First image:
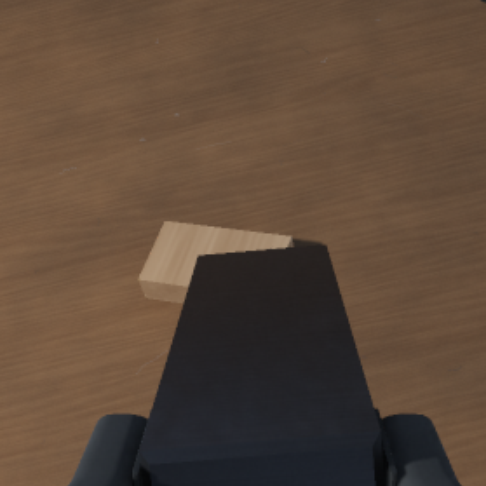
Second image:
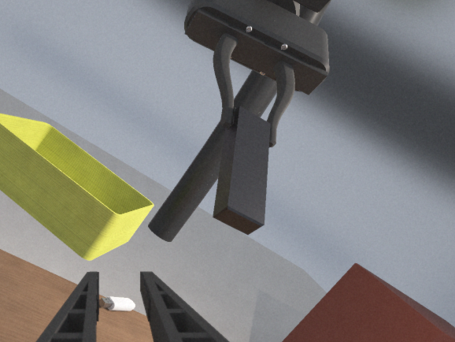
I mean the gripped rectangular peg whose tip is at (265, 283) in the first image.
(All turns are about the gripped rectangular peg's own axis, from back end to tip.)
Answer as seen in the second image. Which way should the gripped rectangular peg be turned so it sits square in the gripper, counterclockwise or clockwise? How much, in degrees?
counterclockwise, 5 degrees
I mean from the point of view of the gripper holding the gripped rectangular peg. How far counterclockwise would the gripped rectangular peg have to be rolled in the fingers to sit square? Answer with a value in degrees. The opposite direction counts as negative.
-5
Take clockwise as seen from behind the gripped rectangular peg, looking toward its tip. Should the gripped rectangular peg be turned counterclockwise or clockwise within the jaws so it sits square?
clockwise
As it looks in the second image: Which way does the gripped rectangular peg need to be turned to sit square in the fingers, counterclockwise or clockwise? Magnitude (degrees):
counterclockwise, 5 degrees
